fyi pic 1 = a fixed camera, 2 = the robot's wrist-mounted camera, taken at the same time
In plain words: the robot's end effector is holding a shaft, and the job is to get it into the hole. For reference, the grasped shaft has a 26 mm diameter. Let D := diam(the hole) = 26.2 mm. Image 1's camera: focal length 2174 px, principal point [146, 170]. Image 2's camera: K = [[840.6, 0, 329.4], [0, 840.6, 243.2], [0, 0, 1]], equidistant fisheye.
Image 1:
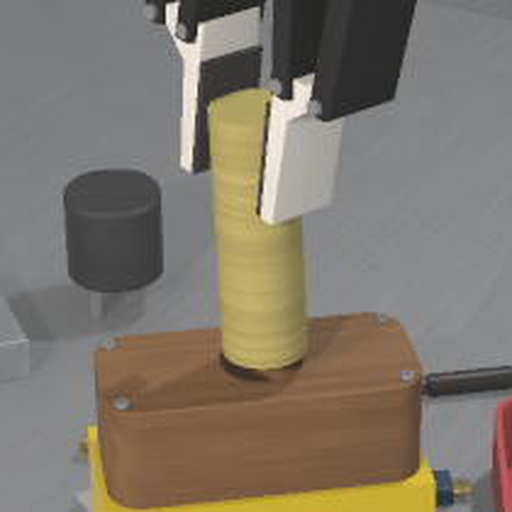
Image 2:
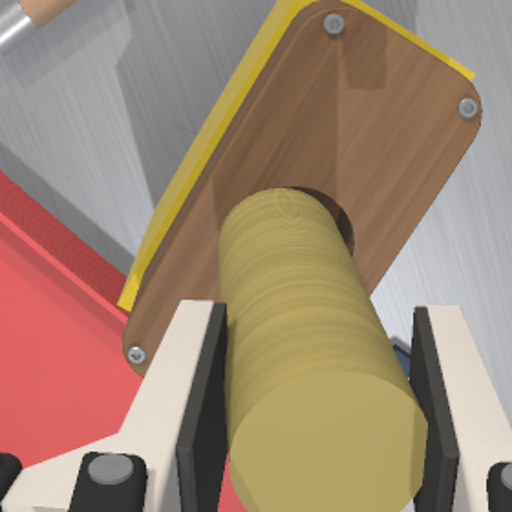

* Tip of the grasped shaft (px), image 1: [265, 347]
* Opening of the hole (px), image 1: [261, 358]
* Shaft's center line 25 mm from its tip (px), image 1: [261, 274]
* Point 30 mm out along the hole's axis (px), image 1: [260, 274]
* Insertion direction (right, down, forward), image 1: [0.03, 0.89, 0.46]
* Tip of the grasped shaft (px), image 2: [279, 247]
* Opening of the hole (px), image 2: [295, 244]
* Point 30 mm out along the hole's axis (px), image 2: [301, 297]
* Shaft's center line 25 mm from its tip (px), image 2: [290, 293]
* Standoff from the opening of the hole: 6 mm
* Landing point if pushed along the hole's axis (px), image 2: [278, 237]
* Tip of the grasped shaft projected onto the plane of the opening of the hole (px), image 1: [265, 365]
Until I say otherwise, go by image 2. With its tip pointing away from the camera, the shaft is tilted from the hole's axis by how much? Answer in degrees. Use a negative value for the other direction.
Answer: -0.5
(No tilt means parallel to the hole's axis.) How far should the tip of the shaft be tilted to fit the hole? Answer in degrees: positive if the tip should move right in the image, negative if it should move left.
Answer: +3.4°
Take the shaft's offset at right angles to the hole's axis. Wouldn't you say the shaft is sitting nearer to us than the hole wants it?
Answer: Yes
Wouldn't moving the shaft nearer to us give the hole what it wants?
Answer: No
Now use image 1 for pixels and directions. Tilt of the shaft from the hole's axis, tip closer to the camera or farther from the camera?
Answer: Closer
